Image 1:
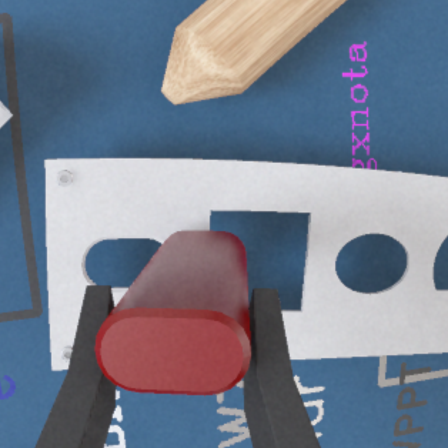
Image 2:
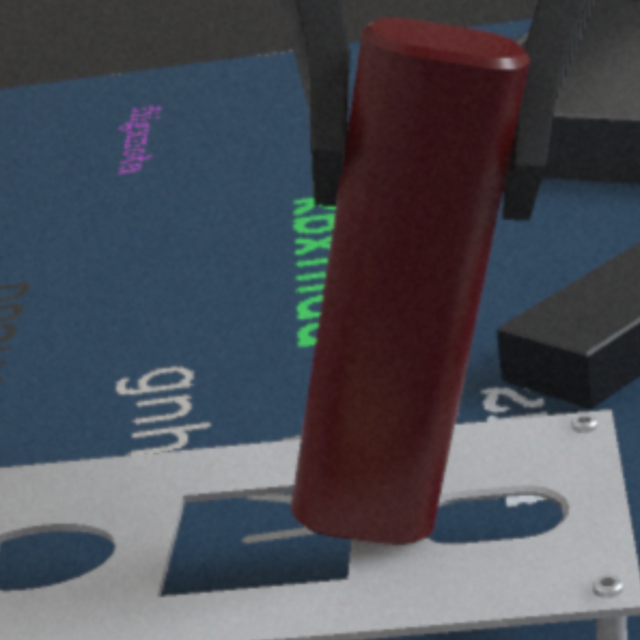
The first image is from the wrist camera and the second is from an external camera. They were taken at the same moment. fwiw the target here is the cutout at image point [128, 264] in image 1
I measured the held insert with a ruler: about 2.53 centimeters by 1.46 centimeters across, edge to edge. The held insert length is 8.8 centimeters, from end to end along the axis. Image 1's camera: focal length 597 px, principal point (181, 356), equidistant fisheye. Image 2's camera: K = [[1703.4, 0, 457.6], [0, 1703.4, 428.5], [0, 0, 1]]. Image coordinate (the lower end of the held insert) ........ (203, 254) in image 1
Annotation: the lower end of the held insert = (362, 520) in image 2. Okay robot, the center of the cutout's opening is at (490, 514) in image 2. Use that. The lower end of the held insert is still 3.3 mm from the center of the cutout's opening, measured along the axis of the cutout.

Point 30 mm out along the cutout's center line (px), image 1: (140, 290)
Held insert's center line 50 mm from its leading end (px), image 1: (190, 295)
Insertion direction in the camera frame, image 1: [-0.18, -0.37, 0.91]
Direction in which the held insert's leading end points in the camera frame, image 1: [0.10, -0.35, 0.93]
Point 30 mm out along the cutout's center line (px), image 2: (473, 364)
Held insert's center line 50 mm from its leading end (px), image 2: (407, 263)
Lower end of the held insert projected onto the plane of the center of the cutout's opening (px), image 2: (364, 536)
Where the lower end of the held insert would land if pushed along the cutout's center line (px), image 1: (201, 251)
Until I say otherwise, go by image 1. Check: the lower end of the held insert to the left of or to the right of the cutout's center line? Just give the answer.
Right
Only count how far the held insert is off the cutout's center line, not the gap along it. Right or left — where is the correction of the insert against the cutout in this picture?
Left
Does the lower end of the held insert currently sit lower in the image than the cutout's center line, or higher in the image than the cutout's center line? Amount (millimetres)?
Higher, 2.8 mm
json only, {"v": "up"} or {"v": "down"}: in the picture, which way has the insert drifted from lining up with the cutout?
{"v": "up"}
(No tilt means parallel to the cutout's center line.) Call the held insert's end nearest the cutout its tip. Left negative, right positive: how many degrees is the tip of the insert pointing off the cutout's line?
16.0°
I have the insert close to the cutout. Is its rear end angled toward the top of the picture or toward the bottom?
Top
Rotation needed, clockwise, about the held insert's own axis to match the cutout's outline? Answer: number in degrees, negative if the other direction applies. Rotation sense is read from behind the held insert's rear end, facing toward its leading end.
+1.4
